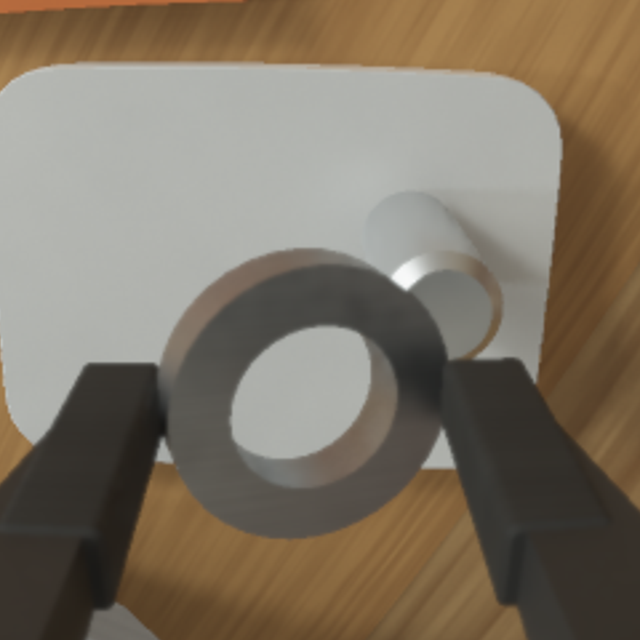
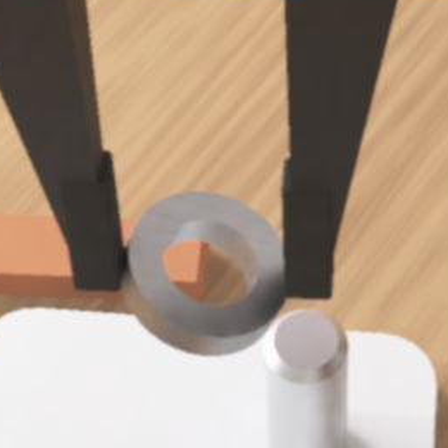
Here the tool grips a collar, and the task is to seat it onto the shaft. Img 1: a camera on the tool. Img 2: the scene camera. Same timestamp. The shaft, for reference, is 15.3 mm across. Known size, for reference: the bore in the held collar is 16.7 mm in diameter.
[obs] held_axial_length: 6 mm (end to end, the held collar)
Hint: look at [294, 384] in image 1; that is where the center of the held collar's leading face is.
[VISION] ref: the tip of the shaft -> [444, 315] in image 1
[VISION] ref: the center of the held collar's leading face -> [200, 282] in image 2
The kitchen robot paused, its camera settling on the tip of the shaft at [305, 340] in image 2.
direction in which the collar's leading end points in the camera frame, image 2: [-0.34, 0.70, 0.63]
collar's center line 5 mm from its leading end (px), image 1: [311, 404]
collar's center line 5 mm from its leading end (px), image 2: [208, 266]
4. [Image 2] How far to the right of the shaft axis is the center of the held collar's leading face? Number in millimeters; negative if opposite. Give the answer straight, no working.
-17.9
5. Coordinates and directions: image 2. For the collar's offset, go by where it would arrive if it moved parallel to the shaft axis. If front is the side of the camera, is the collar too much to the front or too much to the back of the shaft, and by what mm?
Too much to the back, 1.6 mm.
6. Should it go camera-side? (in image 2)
Yes.
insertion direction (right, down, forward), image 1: [0.01, -0.32, 0.95]
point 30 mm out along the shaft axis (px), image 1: [495, 432]
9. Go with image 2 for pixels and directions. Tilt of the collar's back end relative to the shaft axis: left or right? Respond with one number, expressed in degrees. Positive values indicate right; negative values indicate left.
+19
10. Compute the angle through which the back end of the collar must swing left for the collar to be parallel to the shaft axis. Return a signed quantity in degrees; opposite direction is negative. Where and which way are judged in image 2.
+19
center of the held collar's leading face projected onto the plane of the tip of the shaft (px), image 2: [205, 339]
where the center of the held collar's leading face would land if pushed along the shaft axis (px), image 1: [295, 322]
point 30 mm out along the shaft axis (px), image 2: [304, 241]
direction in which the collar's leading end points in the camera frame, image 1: [-0.32, -0.28, 0.90]
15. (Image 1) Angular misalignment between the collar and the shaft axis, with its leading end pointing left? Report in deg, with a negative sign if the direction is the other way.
+19
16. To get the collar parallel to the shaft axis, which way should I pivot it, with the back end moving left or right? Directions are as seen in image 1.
left
